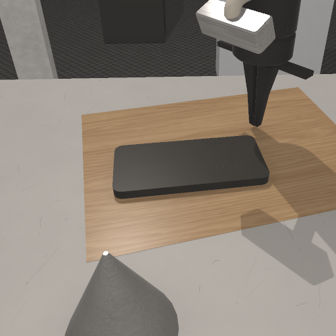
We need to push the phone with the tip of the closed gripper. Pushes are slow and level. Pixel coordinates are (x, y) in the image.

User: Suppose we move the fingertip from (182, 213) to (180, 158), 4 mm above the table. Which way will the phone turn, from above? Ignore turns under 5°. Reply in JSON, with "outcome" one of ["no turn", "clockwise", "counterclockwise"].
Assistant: {"outcome": "clockwise"}
